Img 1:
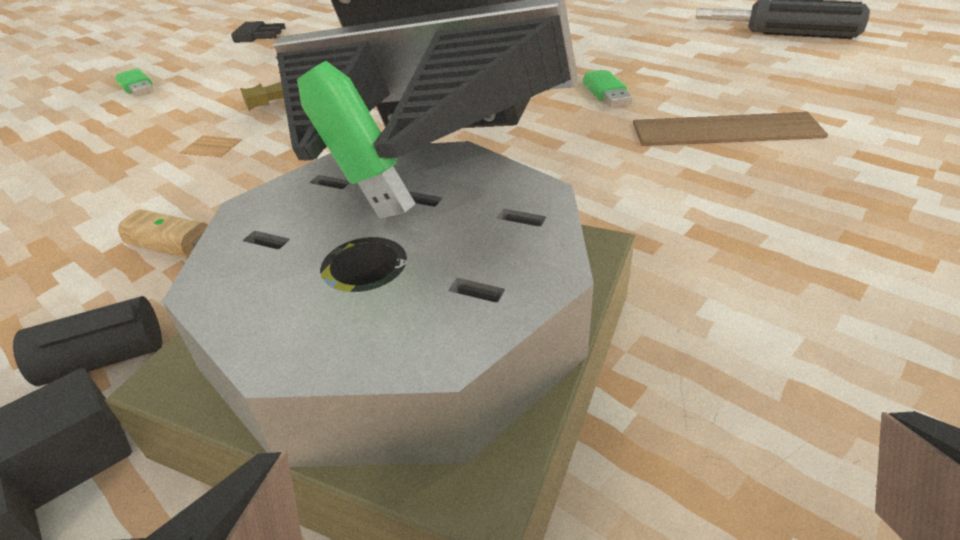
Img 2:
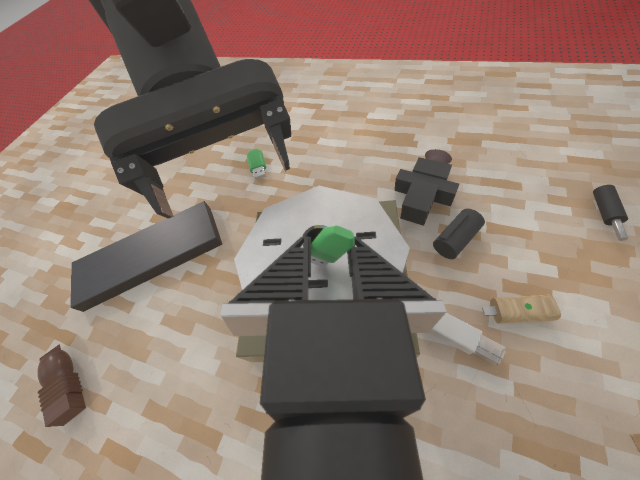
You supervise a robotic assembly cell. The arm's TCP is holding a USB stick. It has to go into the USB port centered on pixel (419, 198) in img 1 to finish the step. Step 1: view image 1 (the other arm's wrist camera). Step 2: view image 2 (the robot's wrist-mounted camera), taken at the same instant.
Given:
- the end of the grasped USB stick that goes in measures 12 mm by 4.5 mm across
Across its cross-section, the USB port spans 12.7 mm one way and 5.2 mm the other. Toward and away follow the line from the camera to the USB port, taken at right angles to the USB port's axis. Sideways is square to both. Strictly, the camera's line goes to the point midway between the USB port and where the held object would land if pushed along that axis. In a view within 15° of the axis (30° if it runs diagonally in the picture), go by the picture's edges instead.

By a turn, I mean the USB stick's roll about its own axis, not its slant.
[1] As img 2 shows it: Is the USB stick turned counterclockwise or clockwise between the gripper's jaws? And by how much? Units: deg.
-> Clockwise, 14 degrees
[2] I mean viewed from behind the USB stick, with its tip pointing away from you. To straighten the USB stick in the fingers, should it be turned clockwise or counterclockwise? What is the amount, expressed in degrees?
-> Counterclockwise, 14 degrees
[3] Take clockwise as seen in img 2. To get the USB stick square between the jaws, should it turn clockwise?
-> No
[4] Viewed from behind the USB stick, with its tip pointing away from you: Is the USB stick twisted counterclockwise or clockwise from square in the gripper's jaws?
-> Clockwise
